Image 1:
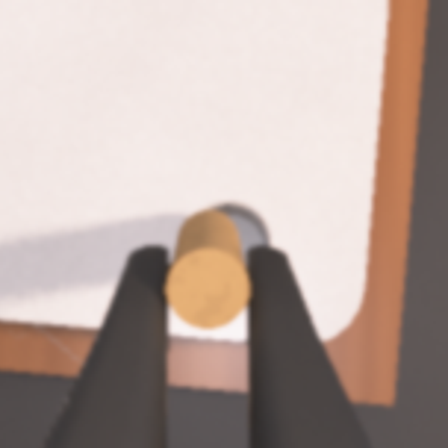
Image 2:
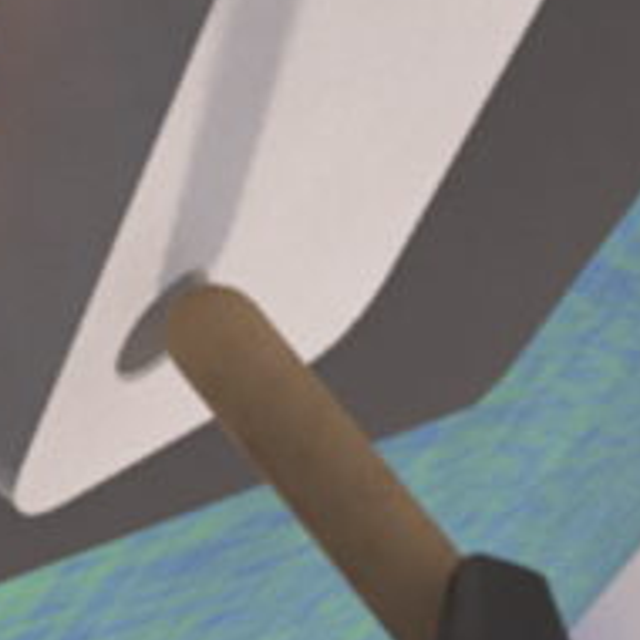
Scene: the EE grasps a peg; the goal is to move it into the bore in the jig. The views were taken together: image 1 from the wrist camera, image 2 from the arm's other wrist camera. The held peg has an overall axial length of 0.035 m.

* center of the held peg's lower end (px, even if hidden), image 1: [208, 236]
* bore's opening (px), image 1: [227, 243]
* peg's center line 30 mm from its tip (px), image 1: [208, 279]
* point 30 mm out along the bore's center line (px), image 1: [226, 210]
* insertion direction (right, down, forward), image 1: [0.03, 0.04, 1.00]
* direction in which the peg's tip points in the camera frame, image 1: [0.01, -0.17, 0.98]
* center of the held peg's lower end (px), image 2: [187, 300]
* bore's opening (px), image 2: [167, 325]
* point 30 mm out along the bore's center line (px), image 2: [520, 632]
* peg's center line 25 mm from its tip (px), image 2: [426, 597]
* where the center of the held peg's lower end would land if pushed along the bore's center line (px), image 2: [183, 297]
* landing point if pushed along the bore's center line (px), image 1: [208, 236]

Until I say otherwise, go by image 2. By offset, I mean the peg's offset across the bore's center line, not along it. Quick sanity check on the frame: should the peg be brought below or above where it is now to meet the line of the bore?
Below

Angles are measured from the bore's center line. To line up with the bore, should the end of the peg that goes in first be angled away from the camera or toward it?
toward

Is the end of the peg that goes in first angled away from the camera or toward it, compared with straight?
away

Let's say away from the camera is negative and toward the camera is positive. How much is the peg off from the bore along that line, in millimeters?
+1.0 mm
